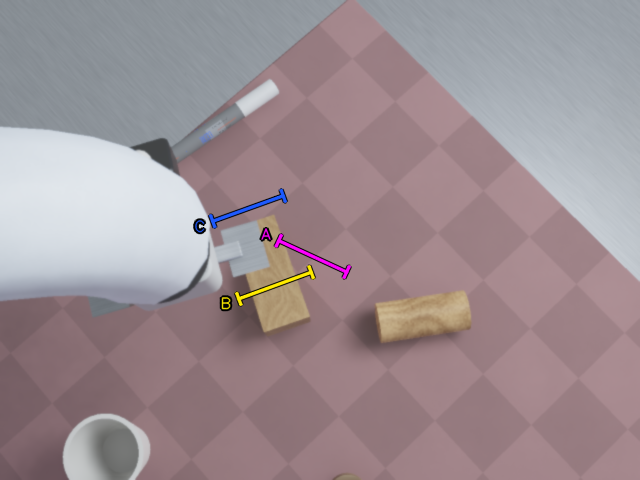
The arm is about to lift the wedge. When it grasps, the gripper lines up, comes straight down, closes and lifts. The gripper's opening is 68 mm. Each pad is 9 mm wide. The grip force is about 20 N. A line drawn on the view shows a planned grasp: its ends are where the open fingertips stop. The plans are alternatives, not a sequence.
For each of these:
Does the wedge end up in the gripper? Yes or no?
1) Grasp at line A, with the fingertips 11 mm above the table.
No
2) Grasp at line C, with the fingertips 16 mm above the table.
No
